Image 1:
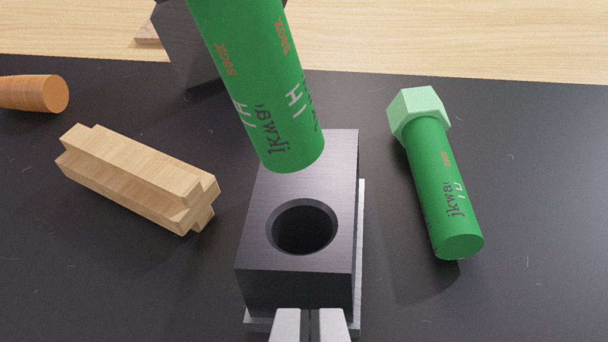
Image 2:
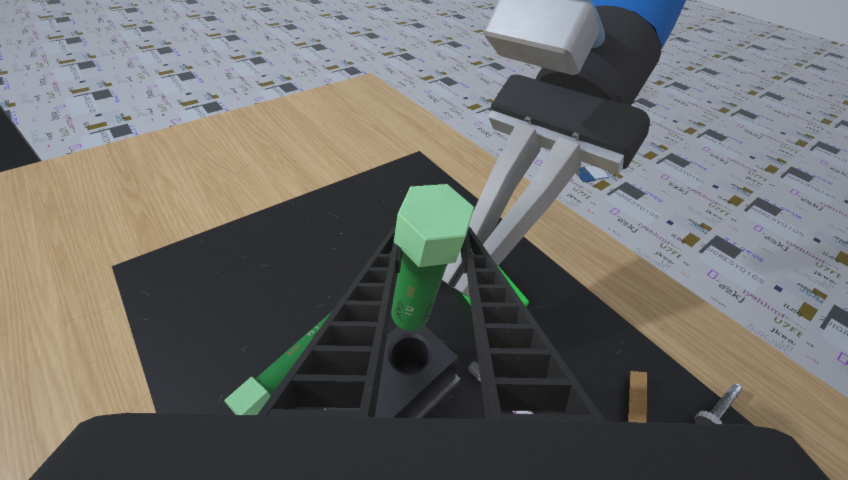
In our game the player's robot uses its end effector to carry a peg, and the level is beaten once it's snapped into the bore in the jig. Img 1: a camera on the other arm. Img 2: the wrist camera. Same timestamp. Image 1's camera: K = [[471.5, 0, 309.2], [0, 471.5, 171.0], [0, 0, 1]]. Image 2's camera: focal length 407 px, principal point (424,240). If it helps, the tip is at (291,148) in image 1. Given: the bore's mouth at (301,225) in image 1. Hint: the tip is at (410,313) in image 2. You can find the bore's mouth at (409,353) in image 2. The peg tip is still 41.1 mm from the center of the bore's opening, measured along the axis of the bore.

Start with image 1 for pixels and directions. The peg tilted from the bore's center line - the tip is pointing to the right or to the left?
right
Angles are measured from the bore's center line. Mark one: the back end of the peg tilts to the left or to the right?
left
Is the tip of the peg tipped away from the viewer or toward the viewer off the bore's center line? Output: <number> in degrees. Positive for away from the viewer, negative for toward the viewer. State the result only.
+2
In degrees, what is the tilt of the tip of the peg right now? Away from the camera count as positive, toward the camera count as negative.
+2°
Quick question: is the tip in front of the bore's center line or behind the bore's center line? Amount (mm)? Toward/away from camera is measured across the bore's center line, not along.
3.9 mm in front
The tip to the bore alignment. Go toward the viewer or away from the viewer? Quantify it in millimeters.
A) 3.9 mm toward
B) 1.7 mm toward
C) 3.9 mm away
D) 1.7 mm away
C
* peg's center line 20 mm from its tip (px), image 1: (271,96)
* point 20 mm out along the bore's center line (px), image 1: (295,187)
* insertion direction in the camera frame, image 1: [0.09, 0.71, 0.70]
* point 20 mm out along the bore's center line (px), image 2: (408,337)
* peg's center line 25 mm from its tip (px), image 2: (416,290)
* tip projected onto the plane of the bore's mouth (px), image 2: (412,347)
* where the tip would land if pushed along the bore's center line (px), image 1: (304,233)
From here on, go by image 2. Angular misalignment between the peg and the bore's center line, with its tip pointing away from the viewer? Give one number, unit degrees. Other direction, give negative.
+5
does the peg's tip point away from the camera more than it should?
yes
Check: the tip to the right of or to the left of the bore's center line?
right
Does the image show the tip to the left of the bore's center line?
no
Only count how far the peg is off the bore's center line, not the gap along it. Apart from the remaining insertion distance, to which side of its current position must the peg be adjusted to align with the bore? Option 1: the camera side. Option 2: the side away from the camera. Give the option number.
1
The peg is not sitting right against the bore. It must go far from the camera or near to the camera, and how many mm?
Near to the camera, by 3.5 mm.
